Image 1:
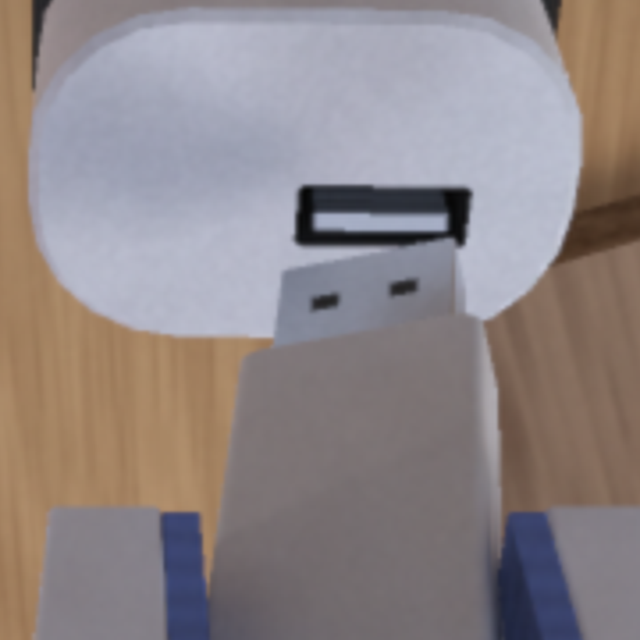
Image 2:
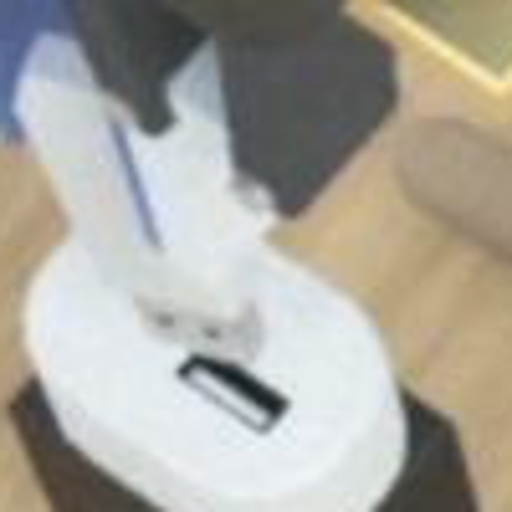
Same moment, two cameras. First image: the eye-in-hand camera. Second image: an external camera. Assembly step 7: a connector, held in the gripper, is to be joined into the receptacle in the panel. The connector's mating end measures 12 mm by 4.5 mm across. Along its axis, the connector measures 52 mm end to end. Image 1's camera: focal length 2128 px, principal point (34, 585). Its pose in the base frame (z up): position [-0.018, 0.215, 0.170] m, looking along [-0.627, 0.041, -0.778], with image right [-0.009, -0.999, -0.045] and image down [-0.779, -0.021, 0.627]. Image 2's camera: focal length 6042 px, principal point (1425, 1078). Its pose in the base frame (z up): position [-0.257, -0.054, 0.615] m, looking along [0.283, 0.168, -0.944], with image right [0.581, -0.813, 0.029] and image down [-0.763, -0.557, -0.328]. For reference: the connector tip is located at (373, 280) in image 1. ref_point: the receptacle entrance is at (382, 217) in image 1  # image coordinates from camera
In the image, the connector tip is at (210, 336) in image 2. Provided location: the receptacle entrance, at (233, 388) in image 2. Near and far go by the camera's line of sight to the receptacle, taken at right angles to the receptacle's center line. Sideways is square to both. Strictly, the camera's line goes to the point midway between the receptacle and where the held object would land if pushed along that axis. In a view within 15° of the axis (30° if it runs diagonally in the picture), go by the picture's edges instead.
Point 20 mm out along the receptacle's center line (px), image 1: (407, 367)
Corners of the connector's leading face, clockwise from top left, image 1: (280, 268), (454, 235), (466, 292), (295, 323)
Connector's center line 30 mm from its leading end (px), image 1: (359, 542)
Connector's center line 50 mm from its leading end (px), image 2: (87, 77)
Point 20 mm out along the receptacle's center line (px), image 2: (202, 303)
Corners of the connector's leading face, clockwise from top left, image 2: (166, 304), (271, 333), (254, 369), (149, 340)
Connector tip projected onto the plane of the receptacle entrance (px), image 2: (225, 377)
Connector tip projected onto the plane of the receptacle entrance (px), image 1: (362, 211)
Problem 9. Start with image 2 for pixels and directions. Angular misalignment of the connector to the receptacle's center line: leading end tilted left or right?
Right
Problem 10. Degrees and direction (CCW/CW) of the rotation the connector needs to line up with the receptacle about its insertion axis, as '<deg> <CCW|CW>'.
17 CW
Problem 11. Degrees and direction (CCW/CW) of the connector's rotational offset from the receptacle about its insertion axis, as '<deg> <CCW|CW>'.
17 CCW
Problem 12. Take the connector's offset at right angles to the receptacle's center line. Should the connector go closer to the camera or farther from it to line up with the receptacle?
Closer
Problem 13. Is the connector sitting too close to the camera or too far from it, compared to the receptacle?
Too far
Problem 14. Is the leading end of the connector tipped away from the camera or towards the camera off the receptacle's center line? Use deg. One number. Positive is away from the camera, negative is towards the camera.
-5
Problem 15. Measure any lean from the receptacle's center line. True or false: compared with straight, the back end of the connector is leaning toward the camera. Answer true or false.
false
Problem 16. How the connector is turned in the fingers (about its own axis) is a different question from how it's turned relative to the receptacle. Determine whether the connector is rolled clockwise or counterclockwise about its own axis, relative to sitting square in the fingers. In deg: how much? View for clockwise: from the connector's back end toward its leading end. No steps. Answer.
Counterclockwise, 17 deg
